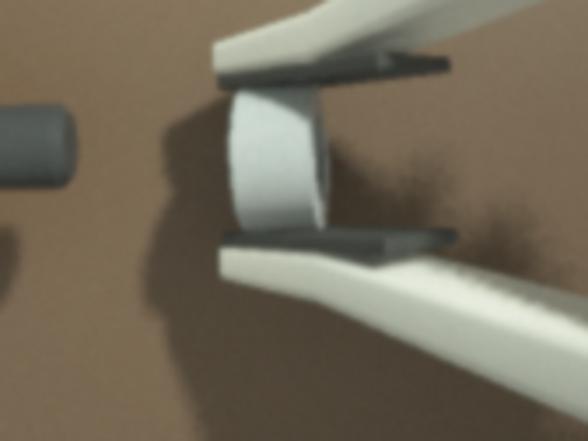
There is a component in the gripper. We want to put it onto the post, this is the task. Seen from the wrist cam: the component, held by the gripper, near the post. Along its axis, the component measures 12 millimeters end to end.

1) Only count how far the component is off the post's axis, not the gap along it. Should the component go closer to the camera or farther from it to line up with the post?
Closer
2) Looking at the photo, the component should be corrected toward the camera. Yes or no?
Yes
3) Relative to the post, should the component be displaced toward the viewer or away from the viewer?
Toward the viewer
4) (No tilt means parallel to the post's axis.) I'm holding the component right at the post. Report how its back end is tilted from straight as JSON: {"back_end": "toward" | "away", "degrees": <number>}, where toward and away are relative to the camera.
{"back_end": "toward", "degrees": 9}
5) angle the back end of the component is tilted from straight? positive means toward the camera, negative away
+9°
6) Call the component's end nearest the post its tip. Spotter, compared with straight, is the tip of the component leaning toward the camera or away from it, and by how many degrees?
Away from the camera, 9°
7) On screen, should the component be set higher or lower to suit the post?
higher
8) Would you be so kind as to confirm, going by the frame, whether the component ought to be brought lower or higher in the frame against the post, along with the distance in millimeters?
Higher, 3 mm
